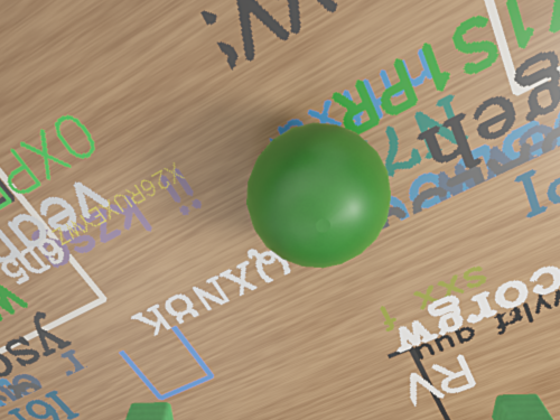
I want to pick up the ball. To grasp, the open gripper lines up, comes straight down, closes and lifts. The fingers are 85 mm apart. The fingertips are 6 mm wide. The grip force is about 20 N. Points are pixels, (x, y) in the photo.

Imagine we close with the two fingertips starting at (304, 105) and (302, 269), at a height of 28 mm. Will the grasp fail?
No
